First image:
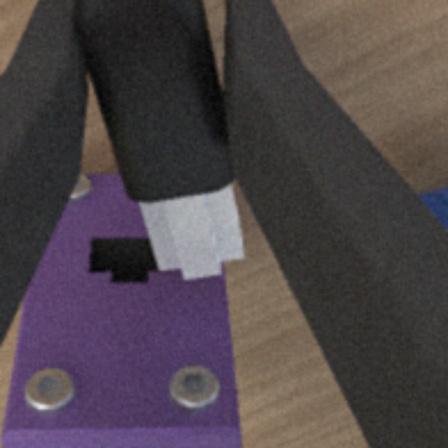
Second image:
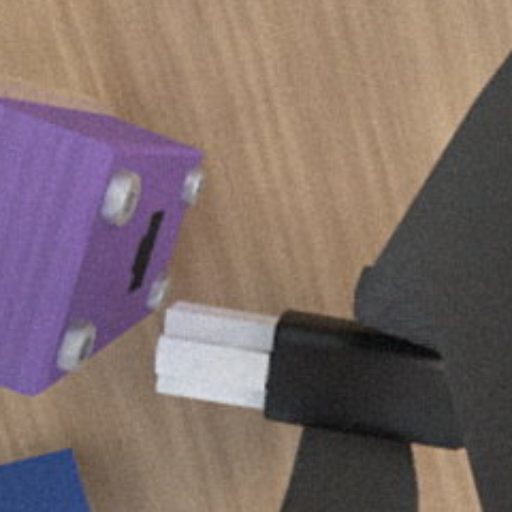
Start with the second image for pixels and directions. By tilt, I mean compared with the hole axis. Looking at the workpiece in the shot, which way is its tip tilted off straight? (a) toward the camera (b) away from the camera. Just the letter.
b
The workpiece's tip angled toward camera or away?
away
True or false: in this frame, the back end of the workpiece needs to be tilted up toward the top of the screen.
False
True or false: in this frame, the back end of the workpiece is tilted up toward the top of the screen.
True
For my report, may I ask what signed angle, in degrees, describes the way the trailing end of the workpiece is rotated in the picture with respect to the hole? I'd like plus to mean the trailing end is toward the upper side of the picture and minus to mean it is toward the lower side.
+11°
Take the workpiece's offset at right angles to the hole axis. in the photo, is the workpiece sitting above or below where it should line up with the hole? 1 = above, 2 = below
2
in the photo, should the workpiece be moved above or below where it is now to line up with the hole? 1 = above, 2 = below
1
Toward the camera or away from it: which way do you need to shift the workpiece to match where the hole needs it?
Away
